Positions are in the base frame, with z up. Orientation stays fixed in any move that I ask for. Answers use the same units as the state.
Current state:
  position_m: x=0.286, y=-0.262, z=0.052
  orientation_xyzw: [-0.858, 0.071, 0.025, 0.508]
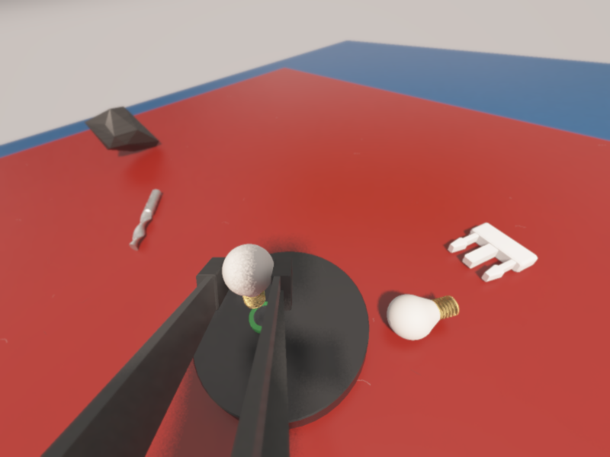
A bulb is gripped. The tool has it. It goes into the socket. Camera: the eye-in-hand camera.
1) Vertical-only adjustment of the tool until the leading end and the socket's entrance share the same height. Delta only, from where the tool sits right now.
x=0.000, y=0.000, z=-0.018
